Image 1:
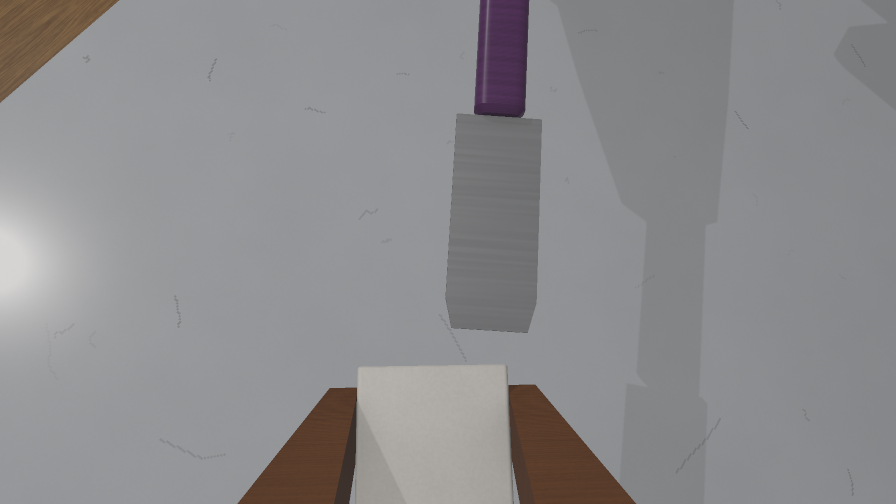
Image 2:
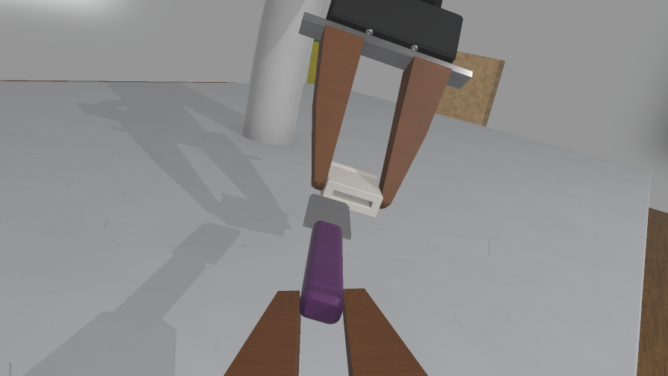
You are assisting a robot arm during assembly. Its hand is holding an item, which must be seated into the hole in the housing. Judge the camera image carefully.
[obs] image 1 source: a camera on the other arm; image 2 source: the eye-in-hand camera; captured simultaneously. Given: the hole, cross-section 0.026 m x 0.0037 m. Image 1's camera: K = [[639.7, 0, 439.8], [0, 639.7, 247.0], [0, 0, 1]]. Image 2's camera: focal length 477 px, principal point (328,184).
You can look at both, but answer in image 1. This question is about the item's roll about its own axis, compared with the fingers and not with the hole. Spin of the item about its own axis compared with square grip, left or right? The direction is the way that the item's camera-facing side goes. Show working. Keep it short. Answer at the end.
Across its tip, its midline runs from (451,327) to (527,332)
Square in the fingers, that would run from (453,326) to (523,333)
So it's rolled about 18° left
Final answer: Left
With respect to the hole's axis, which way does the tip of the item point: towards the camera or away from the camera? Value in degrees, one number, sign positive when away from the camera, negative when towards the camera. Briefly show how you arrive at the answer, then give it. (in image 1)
Tip at (489,330)
50 mm back along its center line: (497,152)
If it were straight, that would be at (482,156)
The difference has a component of 5.4 px towards the camera
At about 1.5 px/mm, that's 5.4 / 1.5 = 3.6 mm
Its tail end leans asin(3.6 / 50) = 4° that way, so its tip points away from the camera
Final answer: 4
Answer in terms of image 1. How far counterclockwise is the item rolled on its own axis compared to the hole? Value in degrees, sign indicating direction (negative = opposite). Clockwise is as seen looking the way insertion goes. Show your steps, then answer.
Across its tip, its midline runs from (451,327) to (527,332)
Matched to the hole, that would run from (451,328) to (527,332)
So it's rolled about 1° counterclockwise
Final answer: 1
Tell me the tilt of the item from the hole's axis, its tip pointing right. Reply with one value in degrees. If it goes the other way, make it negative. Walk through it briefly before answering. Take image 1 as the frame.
Tip at (489,330)
50 mm back along its center line: (497,152)
If it were straight, that would be at (482,156)
The difference has a component of 14.5 px right
At about 3.53 px/mm, that's 14.5 / 3.53 = 4.1 mm
Its tail end leans asin(4.1 / 50) = 5° that way, so its tip points left
Final answer: -5
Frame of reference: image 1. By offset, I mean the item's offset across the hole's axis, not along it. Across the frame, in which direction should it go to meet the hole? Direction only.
left
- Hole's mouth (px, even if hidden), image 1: (432,368)
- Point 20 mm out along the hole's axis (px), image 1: (431,292)
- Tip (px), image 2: (329,199)
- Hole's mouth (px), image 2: (352,199)
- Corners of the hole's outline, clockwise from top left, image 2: (333,190), (372,202), (370,207), (331,196)
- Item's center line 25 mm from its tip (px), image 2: (328,210)
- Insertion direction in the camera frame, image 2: [-0.03, -0.32, 0.95]
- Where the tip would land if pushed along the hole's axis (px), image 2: (329,193)
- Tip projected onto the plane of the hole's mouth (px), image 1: (490,367)
